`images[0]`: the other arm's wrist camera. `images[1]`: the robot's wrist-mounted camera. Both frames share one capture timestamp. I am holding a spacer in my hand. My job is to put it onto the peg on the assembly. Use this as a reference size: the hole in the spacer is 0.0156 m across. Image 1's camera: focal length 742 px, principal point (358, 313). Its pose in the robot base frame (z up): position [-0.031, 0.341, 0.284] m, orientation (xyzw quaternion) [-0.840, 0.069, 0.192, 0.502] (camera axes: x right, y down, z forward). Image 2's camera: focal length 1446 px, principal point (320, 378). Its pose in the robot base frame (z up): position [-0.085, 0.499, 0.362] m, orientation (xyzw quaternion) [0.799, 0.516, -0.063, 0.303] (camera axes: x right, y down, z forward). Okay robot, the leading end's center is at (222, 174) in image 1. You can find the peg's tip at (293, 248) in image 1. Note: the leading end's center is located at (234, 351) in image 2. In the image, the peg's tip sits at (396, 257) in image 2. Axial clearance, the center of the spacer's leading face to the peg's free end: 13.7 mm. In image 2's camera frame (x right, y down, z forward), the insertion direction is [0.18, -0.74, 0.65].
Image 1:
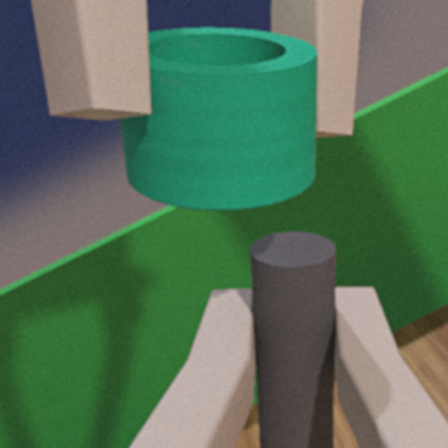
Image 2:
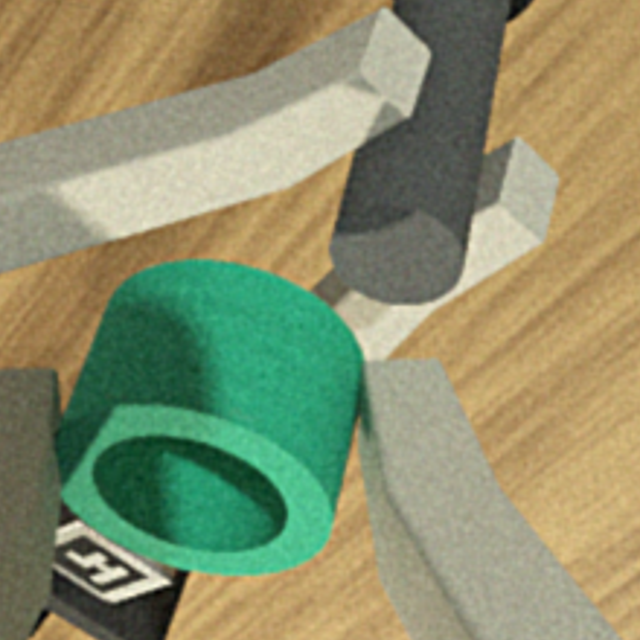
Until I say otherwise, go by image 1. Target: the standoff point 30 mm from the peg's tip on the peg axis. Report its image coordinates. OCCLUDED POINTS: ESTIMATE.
(288, 24)
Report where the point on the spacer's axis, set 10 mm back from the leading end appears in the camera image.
(218, 92)
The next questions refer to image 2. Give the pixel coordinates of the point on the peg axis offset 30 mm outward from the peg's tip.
(336, 530)
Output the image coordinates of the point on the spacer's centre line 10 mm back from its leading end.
(205, 446)
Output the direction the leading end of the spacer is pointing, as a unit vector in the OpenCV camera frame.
[0.20, -0.77, 0.61]
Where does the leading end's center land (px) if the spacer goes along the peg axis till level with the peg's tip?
(268, 240)
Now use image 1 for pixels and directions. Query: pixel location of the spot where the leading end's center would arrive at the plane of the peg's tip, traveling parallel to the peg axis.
(229, 274)
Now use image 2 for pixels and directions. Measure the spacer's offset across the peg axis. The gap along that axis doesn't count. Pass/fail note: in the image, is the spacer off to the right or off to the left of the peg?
Off to the left
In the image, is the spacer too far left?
Yes
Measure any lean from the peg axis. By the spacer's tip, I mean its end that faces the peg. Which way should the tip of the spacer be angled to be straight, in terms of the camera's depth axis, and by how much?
Away from the camera, 3°
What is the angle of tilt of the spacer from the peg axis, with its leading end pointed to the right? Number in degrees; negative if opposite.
0
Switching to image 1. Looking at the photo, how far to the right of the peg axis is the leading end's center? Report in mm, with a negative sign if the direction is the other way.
-8.8
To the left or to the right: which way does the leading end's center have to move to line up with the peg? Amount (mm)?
Right, 8.8 mm
